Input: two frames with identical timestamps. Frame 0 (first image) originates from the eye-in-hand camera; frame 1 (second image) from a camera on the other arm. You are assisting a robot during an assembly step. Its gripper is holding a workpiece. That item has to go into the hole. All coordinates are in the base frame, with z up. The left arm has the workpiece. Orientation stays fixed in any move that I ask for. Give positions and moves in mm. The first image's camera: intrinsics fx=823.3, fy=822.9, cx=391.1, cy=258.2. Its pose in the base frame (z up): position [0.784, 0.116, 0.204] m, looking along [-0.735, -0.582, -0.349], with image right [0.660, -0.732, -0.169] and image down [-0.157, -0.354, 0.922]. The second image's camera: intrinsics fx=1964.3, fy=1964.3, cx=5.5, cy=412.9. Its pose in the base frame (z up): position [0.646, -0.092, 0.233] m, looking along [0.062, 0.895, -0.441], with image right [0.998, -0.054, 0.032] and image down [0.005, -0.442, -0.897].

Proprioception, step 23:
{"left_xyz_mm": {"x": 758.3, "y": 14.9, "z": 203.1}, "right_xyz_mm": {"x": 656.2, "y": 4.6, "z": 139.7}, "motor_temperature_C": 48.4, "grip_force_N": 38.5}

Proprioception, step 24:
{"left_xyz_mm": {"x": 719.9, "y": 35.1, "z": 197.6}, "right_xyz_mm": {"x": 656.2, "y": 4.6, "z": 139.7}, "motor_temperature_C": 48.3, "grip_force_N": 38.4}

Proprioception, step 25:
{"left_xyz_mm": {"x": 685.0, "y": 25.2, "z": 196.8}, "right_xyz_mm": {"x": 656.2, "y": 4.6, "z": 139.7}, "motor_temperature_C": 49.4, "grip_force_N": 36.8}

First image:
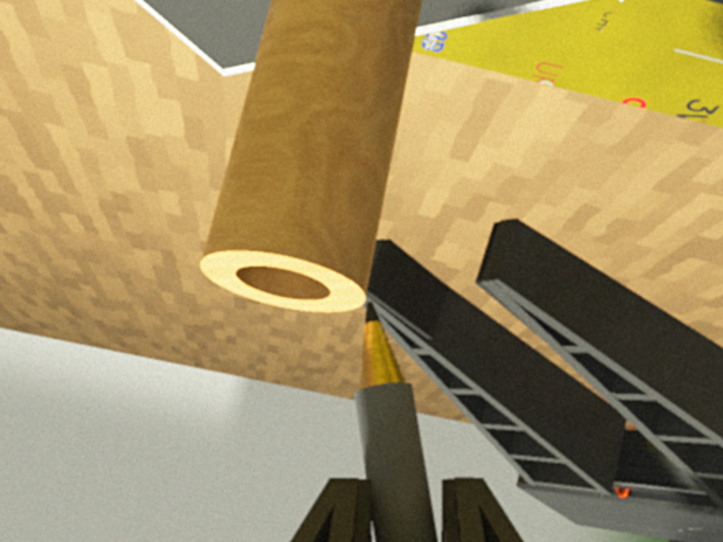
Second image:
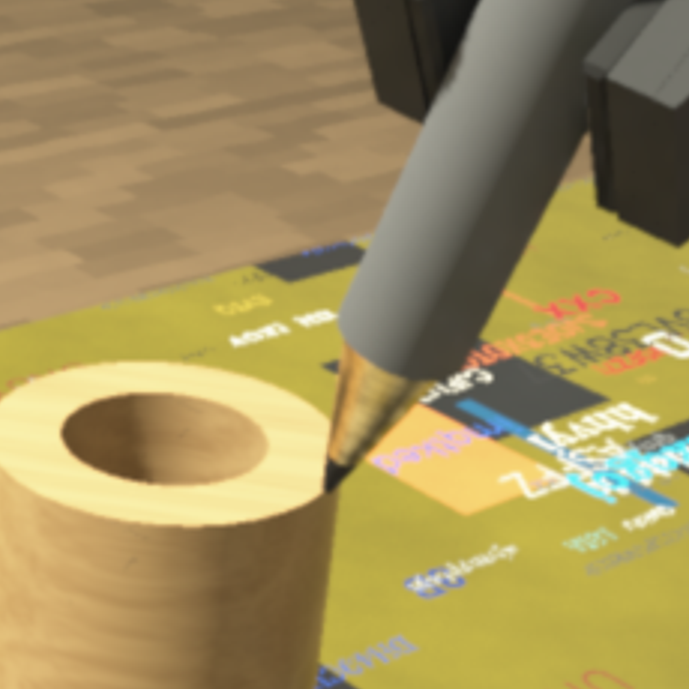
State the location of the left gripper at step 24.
{"x": 719.9, "y": 35.1, "z": 197.6}
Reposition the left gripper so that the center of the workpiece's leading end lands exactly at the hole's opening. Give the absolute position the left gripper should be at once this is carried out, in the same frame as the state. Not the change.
{"x": 674.1, "y": 35.9, "z": 195.7}
